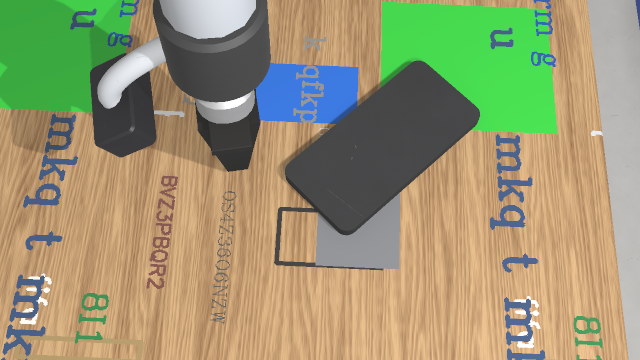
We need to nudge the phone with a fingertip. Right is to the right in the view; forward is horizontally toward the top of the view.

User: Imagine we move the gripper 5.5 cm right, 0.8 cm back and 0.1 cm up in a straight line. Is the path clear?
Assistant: No.
